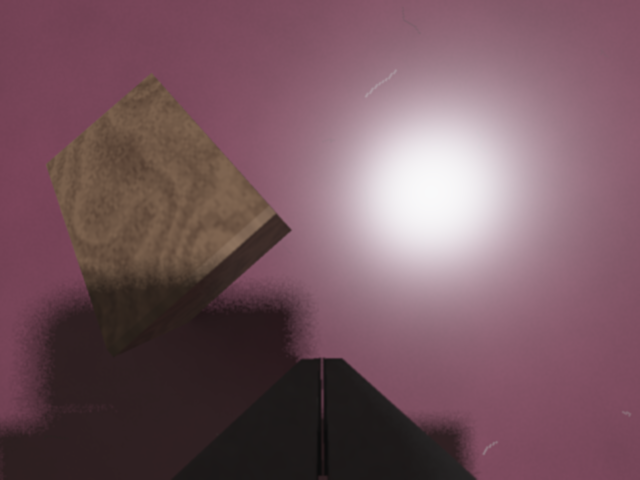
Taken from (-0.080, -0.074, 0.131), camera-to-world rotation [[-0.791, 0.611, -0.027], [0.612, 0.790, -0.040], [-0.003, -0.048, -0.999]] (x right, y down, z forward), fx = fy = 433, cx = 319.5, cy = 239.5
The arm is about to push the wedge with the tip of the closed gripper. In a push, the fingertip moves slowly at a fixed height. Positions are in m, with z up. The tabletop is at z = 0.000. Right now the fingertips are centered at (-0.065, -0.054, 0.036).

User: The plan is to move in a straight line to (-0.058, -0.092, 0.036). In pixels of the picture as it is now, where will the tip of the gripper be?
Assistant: (192, 254)

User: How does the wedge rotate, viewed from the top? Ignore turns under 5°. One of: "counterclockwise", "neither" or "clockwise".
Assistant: neither
